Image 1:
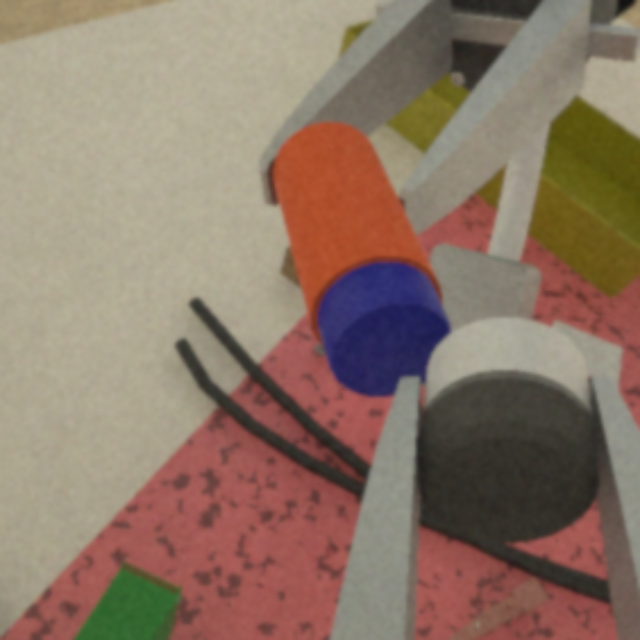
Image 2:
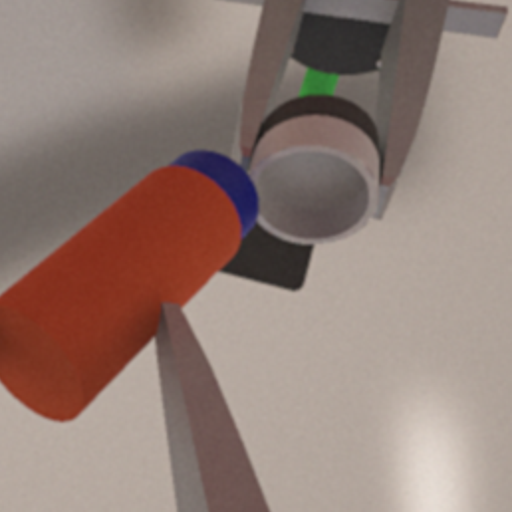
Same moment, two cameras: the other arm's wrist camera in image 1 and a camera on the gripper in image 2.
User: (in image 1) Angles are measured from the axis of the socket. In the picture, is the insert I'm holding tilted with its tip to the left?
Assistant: No
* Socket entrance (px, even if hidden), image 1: (506,376)
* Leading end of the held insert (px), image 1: (392,352)
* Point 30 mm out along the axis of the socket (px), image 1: (506,275)
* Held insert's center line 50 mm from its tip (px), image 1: (340,209)
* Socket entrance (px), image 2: (309,196)
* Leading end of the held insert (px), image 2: (213,193)
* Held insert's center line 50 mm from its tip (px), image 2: (86,309)
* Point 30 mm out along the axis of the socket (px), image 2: (299,280)
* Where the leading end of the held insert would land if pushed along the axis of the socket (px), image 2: (216,183)
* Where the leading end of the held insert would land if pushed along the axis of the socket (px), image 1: (390,367)
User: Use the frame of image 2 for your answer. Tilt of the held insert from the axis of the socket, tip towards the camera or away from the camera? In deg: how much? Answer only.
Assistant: Towards, 0.2°
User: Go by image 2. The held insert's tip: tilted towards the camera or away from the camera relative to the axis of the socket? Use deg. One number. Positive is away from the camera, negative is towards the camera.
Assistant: -0.2
